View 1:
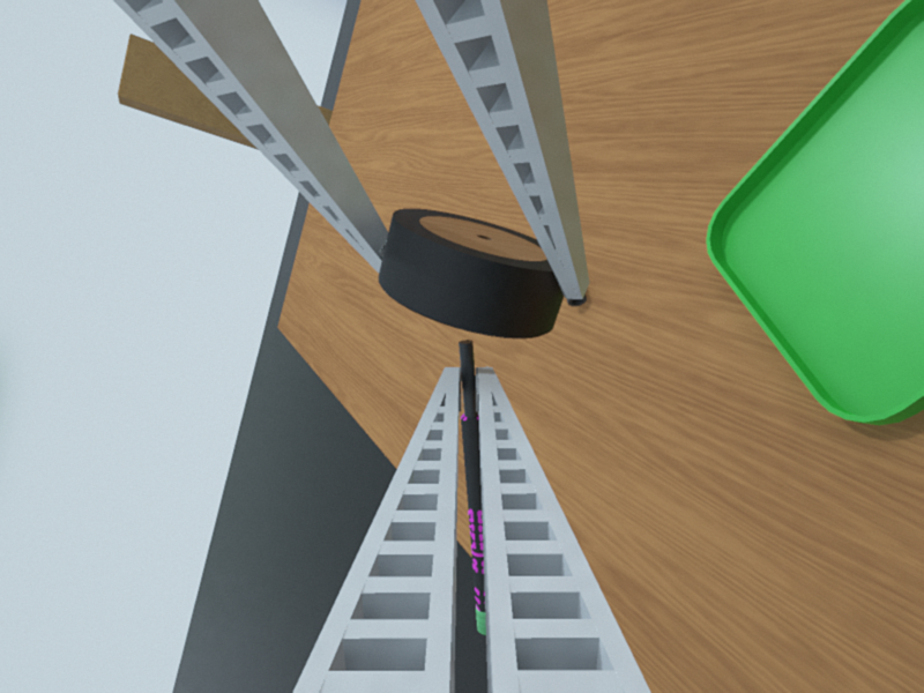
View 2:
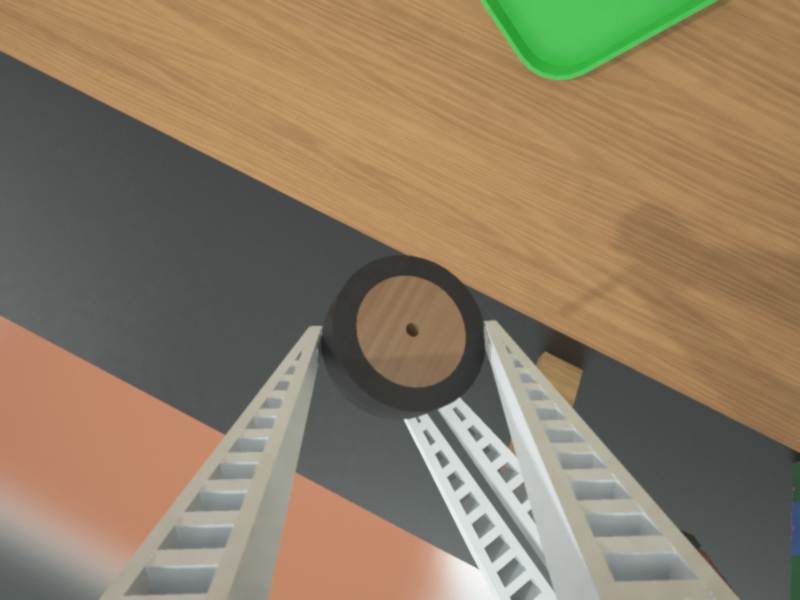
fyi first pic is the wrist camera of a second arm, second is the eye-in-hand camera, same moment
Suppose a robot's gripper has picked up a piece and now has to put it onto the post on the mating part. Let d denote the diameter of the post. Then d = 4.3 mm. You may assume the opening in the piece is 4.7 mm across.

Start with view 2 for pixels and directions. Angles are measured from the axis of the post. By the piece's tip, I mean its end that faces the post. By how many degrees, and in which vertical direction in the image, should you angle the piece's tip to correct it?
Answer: 7° up
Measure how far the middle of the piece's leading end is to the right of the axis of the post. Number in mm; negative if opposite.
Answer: 0
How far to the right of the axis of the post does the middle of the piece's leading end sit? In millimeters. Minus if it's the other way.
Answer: 0
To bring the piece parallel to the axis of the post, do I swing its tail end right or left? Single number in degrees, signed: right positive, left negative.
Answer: -19
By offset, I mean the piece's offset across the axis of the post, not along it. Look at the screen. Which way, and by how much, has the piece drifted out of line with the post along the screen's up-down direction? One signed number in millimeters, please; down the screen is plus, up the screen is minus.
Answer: -2 mm
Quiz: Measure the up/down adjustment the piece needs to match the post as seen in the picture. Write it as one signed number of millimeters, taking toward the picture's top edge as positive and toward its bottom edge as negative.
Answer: -2 mm
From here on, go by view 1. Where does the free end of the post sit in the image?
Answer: [465, 341]
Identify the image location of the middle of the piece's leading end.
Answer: [466, 301]
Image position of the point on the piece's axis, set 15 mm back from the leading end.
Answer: [480, 252]
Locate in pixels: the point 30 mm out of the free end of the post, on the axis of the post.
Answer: [457, 239]
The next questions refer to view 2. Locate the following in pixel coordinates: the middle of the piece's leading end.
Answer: [394, 345]
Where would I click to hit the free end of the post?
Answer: [394, 354]
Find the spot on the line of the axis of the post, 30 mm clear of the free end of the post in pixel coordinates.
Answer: [393, 342]
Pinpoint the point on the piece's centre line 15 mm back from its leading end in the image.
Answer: [408, 333]
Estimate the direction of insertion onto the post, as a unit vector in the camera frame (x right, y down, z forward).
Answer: [0.01, 0.23, 0.97]
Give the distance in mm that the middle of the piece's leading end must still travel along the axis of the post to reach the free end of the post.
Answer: 12 mm
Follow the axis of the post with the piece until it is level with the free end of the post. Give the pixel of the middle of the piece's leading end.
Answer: [394, 349]
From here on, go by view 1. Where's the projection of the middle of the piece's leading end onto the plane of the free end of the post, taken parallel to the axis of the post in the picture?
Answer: [469, 340]
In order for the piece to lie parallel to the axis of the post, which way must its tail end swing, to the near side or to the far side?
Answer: Far side
